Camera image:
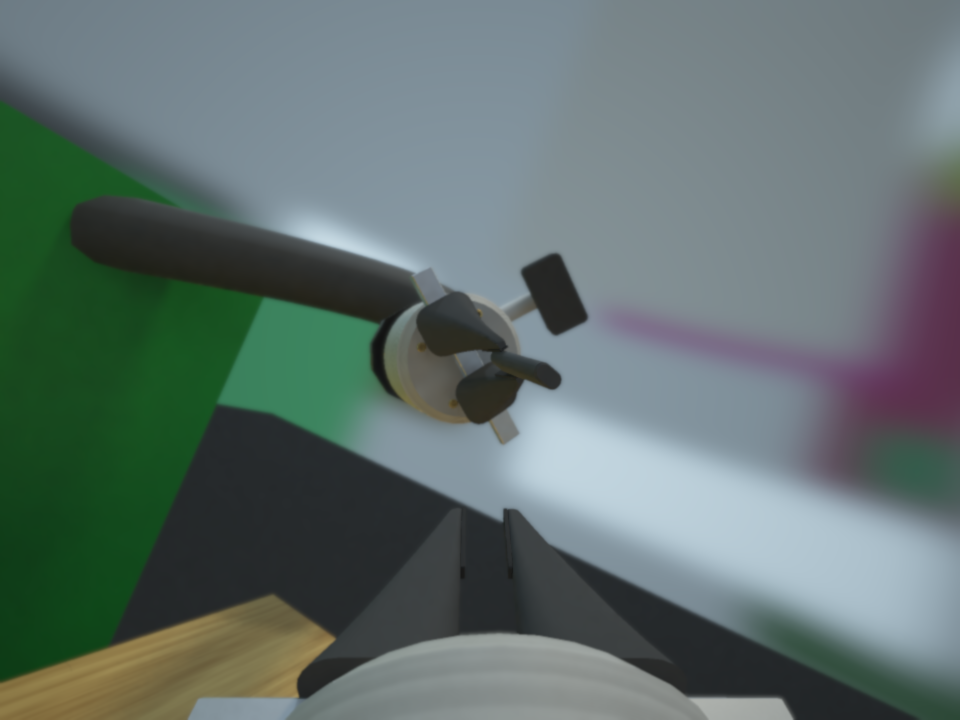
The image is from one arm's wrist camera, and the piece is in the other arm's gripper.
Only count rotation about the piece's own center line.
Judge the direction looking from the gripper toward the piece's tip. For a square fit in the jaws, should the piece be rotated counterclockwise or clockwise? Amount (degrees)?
24° counterclockwise

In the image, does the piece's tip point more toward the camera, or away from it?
toward
